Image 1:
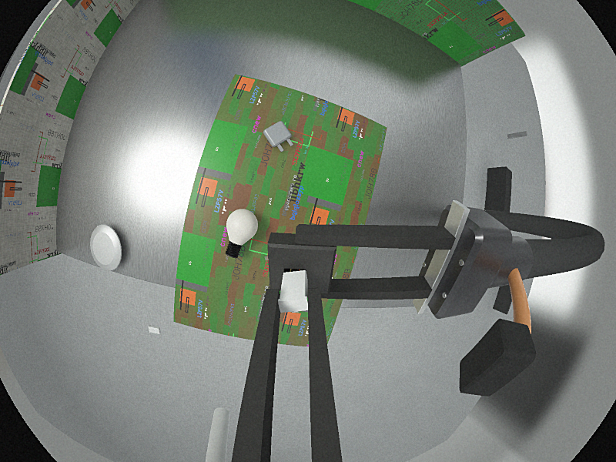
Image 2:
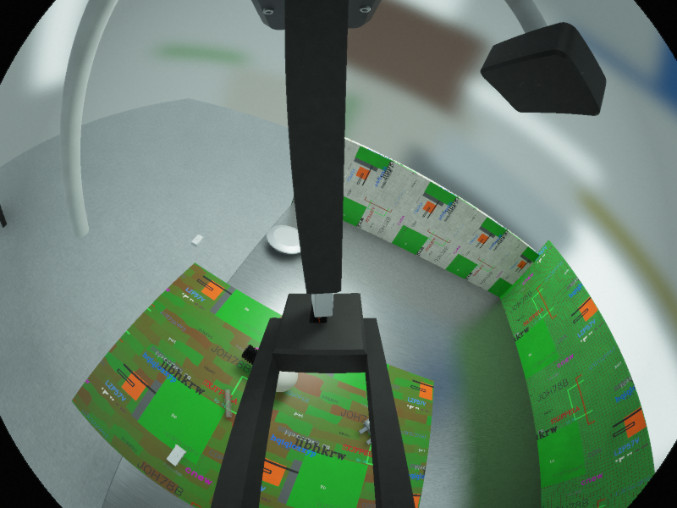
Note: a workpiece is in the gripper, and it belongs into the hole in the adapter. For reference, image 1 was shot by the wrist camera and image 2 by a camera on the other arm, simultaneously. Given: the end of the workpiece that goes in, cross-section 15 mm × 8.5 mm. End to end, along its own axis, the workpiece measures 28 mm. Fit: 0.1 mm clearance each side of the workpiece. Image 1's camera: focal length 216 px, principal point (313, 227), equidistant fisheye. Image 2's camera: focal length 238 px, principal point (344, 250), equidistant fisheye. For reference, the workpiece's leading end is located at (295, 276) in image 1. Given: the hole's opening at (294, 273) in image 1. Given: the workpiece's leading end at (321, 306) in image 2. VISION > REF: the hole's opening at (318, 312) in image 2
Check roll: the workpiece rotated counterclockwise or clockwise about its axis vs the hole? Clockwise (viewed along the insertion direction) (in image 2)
counterclockwise
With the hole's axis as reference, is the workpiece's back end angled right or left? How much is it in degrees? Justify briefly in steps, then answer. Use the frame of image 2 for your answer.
Tip at (321, 306)
10 mm back along its center line: (321, 290)
If it were straight, that would be at (320, 290)
The difference has a component of 1.7 px right
At about 2.13 px/mm, that's 1.7 / 2.13 = 0.8 mm
Its back end leans asin(0.8 / 10) = 5° that way, so its tip points left
So: 5 degrees right
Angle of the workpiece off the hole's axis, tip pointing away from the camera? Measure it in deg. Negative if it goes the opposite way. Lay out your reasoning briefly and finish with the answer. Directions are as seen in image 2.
If it were straight, the workpiece would be seen about 50° from end-on
It's seen about 50° from end-on
Its back end leans 50 - 50 = 0°
So: 0
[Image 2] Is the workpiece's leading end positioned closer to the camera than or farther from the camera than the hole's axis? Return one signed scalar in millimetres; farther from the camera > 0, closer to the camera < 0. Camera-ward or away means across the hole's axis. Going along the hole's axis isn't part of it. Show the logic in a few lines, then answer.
Image 2: tip at (321, 306), hole at (318, 312)
Image 1: tip at (295, 276), hole at (294, 273)
Let g be the gap along the axis, d the offset away from image 2's camera, and s the offset to the right in image 2
s ≈ 1.5 mm
In image 2 it looks 2.8 mm out along the axis: 0.75 g + 0.66 d - 0.01 s = 2.8
In image 1 it looks 0.7 mm across the axis (right is positive): -0.99 d - 0.16 s = 0.7
Solving: g = 4.6 mm, d = -0.9 mm
So: -0.9
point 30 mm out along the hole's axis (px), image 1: (292, 306)
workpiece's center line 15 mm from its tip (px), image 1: (294, 290)
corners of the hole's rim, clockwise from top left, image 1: (283, 268), (306, 269), (305, 279), (283, 277)
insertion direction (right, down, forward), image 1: [-0.02, -0.47, 0.88]
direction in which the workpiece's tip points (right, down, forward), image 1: [-0.02, -0.40, 0.92]
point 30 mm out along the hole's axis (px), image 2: (314, 261)
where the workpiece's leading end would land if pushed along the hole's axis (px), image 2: (322, 313)
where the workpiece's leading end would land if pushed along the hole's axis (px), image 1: (295, 272)
